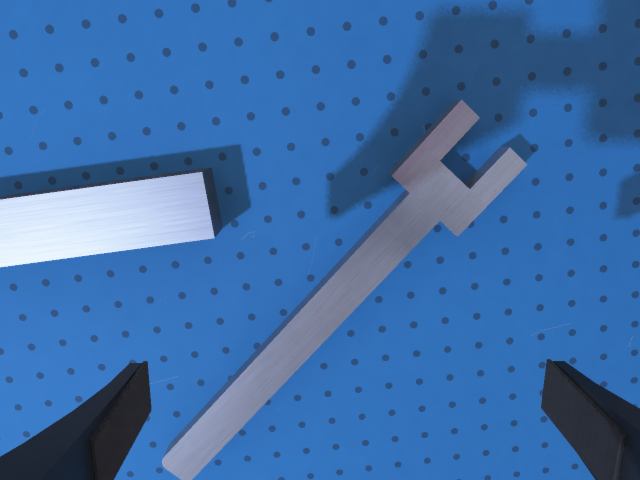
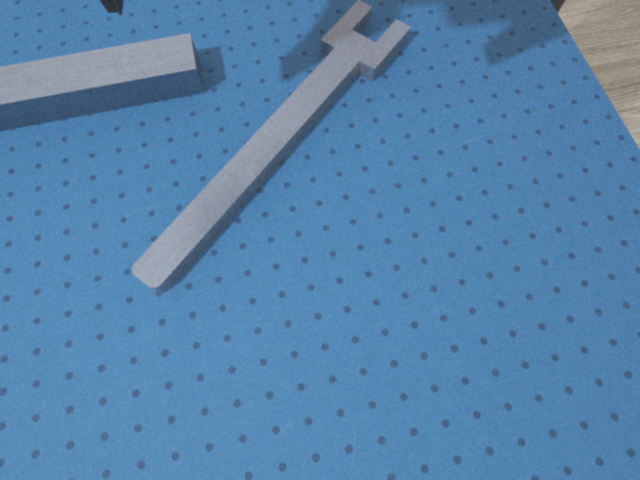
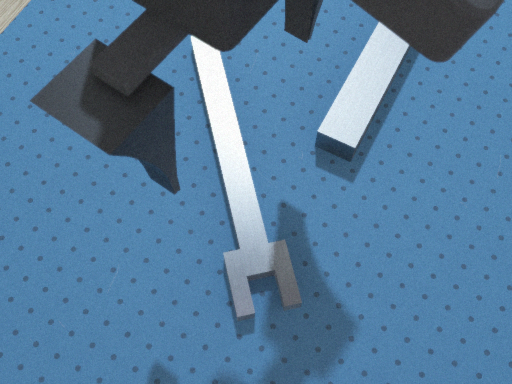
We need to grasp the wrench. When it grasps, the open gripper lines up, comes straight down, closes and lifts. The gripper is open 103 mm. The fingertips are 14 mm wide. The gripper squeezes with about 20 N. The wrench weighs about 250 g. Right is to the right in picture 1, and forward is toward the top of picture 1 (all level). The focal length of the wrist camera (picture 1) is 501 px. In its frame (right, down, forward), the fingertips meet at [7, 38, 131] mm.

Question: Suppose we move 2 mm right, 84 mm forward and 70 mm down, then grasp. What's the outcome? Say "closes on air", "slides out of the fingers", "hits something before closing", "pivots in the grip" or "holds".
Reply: closes on air

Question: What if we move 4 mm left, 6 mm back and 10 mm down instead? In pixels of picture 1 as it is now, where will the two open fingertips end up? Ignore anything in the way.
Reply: [148, 387] and [511, 385]

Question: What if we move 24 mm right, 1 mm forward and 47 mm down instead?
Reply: [260, 311] and [550, 311]

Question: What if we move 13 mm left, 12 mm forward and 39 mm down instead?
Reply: [145, 291] and [456, 290]

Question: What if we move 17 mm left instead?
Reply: [83, 386] and [478, 384]

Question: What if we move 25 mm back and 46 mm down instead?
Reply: [195, 380] and [479, 379]
